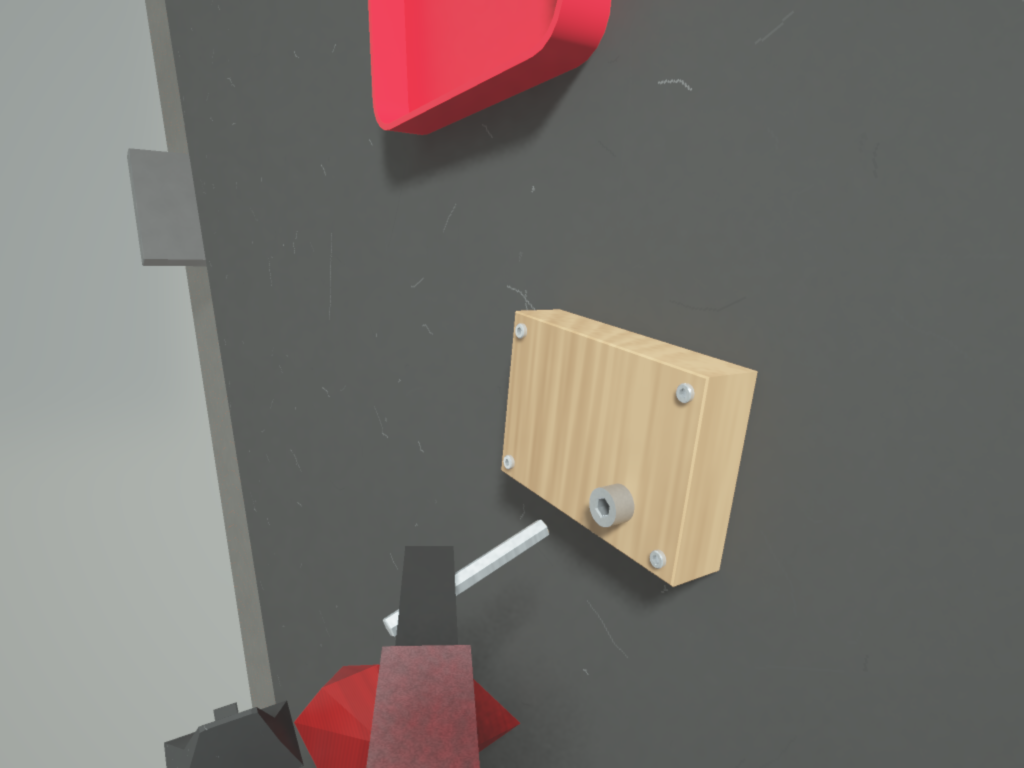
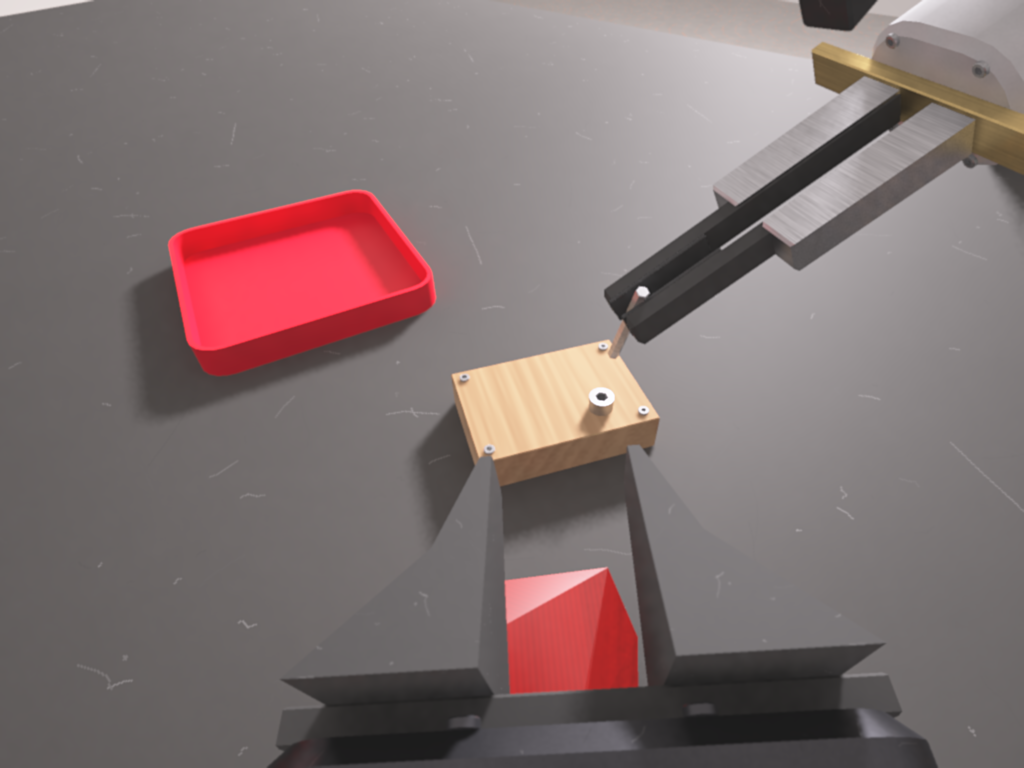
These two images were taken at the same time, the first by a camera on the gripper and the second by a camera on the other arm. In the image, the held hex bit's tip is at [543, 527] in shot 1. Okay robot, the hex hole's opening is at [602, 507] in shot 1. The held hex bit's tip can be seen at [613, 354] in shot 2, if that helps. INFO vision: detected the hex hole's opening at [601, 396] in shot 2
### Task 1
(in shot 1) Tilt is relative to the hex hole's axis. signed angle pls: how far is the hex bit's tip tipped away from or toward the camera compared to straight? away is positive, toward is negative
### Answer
-11°
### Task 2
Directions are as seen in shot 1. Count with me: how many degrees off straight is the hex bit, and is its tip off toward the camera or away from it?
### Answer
11 degrees, toward the camera.
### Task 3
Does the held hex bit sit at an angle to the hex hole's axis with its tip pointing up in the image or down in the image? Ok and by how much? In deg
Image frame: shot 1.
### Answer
up, 17°
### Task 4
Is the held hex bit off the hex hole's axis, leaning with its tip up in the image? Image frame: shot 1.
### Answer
yes
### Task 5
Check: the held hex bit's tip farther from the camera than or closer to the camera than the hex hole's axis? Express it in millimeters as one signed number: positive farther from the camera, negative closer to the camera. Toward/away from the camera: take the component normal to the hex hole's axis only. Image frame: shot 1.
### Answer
-3.4
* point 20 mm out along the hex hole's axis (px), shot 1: [543, 521]
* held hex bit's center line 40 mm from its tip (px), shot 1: [406, 616]
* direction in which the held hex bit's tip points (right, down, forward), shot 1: [0.79, -0.42, 0.44]
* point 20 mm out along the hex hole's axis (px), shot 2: [605, 362]
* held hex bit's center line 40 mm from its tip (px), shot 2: [639, 299]
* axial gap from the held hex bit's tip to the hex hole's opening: 22.8 mm
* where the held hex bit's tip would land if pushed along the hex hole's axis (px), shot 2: [608, 393]
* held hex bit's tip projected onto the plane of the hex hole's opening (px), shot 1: [611, 510]
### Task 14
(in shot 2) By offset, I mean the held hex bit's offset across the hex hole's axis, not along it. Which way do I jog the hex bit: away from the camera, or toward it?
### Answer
toward
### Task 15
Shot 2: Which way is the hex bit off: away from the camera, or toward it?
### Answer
away
